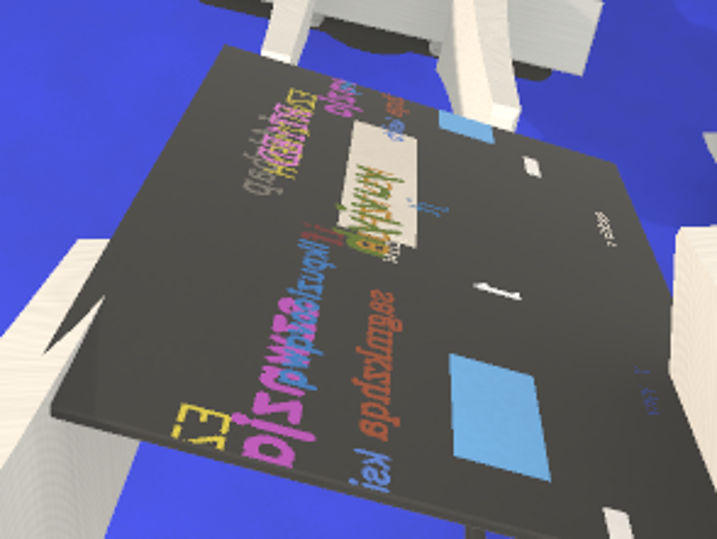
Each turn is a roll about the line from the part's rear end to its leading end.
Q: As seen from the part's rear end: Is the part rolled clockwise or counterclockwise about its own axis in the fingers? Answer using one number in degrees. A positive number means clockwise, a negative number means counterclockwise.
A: 19

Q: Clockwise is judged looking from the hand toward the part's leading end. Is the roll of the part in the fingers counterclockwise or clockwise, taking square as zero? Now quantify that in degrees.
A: 19 degrees clockwise
